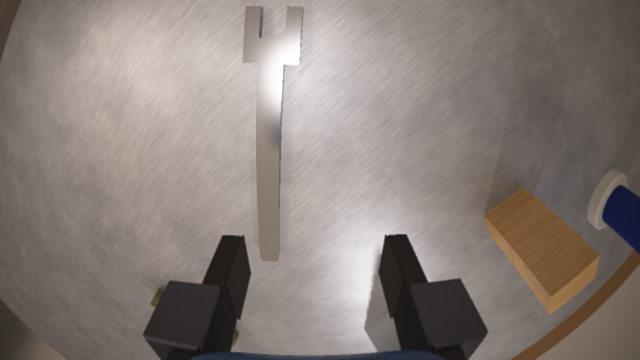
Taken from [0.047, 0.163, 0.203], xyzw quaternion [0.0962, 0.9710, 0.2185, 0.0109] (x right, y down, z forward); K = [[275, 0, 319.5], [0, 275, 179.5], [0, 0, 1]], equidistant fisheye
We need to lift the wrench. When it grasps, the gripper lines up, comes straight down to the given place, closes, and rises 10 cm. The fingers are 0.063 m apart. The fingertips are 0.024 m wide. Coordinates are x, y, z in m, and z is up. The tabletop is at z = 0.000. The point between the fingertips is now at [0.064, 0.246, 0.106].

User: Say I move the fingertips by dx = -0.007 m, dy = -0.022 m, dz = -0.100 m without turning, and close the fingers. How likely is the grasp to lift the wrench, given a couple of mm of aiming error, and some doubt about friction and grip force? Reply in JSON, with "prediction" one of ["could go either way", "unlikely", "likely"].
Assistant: {"prediction": "unlikely"}
